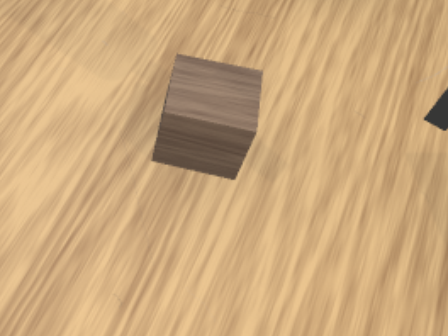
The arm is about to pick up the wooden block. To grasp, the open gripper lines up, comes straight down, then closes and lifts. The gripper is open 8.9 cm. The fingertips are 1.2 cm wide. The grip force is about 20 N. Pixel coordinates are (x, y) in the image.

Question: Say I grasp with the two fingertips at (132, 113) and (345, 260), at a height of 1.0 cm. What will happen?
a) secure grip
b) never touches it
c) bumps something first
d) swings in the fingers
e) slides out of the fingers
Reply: e
